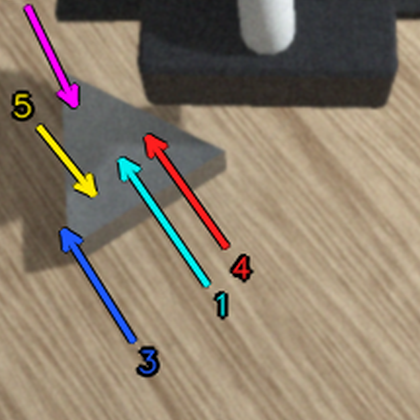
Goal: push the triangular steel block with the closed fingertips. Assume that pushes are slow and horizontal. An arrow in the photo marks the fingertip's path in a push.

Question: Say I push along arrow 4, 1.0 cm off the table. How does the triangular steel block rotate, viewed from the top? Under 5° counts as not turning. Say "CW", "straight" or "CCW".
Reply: CCW
